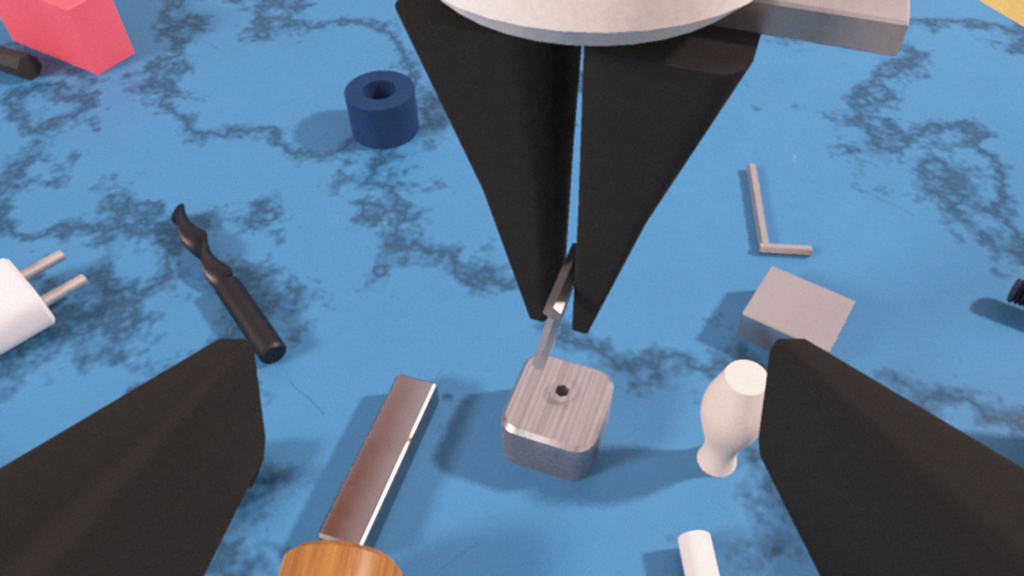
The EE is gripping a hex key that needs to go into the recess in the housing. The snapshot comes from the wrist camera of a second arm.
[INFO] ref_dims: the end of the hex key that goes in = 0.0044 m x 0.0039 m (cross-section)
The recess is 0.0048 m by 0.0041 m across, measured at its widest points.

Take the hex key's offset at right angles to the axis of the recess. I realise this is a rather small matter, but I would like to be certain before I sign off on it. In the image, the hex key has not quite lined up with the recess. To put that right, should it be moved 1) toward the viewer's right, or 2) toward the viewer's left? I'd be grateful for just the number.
1

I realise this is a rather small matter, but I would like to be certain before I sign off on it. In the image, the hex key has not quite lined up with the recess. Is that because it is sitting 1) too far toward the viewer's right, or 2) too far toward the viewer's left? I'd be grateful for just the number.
2

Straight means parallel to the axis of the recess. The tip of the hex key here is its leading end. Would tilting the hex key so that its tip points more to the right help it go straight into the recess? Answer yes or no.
yes

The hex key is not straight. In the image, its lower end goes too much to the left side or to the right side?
left

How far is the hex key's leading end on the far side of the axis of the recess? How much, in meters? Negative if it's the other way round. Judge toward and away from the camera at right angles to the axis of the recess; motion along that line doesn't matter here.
-0.006

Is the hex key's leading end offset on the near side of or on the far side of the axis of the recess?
Near side

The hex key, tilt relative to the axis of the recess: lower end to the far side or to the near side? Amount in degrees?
5.7° to the far side

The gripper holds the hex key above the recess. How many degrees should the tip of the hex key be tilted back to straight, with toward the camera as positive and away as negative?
+5.7°

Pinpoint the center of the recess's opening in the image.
(562,390)

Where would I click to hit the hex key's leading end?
(539,364)

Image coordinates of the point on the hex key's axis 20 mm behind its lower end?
(551,327)

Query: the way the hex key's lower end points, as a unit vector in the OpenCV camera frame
[-0.14, 0.58, 0.81]

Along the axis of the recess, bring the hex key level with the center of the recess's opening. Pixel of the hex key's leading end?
(538,404)
